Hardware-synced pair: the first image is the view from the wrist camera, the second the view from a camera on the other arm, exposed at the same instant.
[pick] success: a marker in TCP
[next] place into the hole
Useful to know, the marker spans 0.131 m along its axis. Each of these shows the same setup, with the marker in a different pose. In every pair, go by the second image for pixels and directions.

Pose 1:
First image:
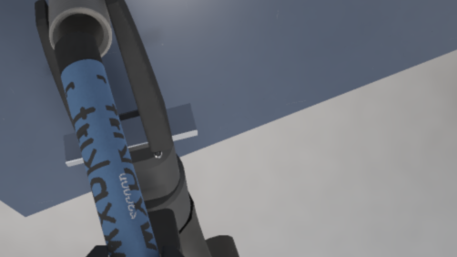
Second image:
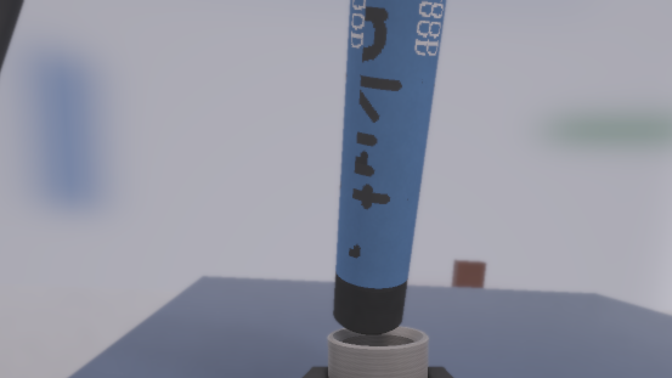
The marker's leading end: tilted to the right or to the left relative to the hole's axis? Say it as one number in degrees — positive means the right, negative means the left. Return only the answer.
-5
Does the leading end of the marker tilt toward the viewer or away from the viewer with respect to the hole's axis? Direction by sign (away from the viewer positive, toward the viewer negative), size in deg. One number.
19
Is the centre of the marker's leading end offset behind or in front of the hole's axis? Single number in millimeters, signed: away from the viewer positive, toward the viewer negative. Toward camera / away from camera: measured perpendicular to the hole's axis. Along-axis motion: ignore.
0.7
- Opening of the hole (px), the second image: (378, 335)

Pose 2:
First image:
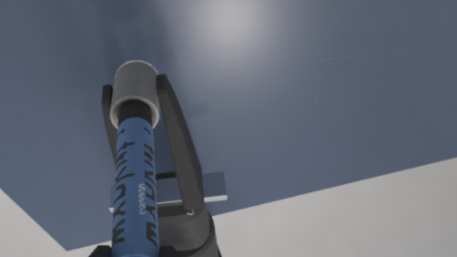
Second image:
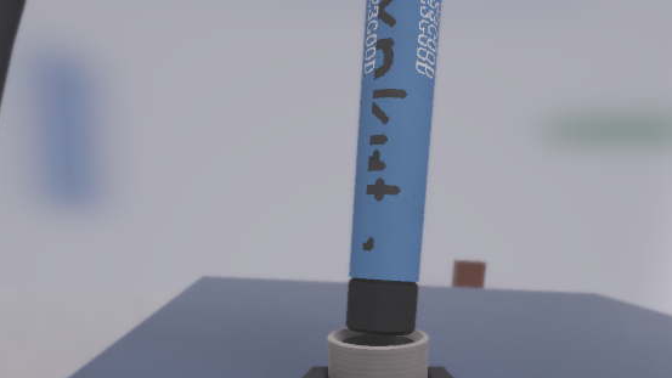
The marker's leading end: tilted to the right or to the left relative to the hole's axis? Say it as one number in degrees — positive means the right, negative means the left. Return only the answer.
-4
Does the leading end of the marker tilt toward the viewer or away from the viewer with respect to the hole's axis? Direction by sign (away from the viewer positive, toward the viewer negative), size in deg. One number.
-6
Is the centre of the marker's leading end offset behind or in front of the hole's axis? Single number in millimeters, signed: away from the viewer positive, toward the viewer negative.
0.1
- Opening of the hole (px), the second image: (378, 335)

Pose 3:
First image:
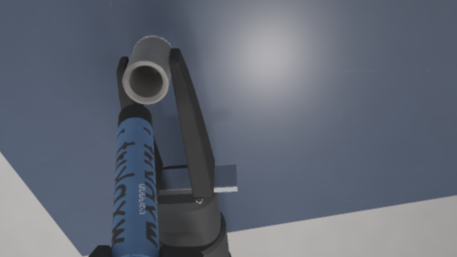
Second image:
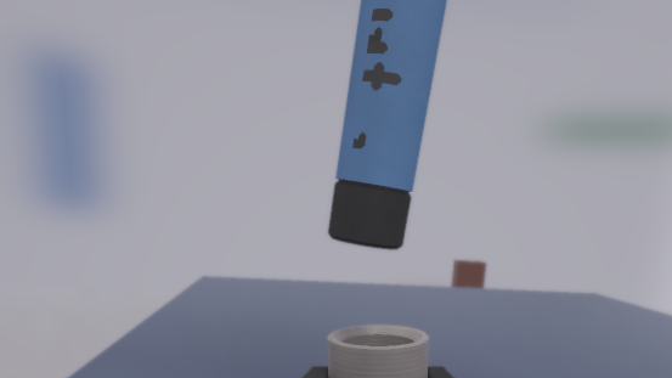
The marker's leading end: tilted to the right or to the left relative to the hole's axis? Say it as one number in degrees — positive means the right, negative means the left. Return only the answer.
-10
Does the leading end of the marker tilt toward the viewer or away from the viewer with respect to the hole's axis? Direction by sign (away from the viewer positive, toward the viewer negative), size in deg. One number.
2
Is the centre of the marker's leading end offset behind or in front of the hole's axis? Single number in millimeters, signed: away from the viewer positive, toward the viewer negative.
-6.2
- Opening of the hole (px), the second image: (378, 335)

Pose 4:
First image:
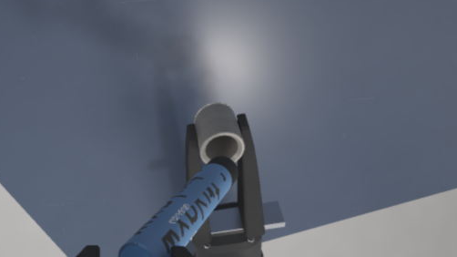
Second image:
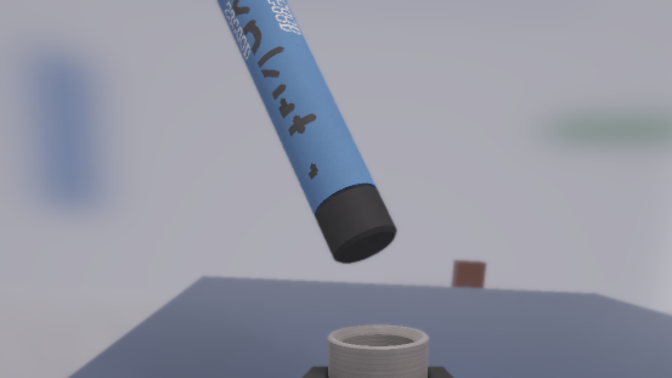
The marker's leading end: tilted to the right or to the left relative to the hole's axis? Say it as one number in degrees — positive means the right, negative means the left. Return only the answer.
24
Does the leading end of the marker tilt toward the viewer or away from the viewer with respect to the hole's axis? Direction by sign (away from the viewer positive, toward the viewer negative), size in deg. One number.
-24
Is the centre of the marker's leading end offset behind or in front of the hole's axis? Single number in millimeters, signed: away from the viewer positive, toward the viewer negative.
3.9
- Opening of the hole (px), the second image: (378, 335)

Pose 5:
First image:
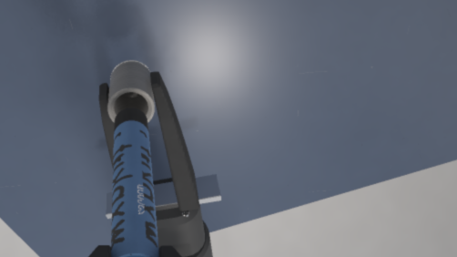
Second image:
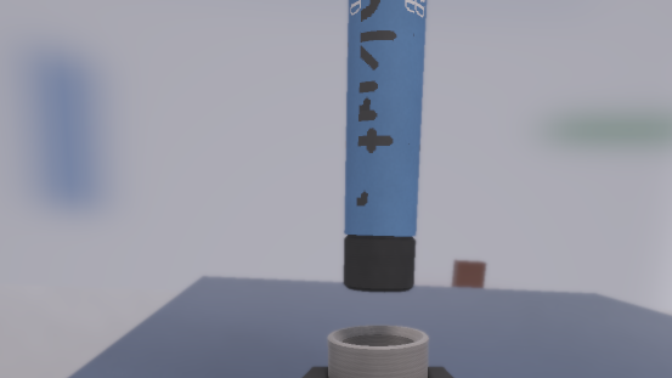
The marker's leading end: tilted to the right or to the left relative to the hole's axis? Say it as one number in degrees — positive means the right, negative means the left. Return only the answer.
-2
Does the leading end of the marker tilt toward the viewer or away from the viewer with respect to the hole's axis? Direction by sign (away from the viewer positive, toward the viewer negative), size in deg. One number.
-1
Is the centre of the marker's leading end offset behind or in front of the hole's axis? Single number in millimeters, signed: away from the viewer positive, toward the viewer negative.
0.2
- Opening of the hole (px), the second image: (378, 335)
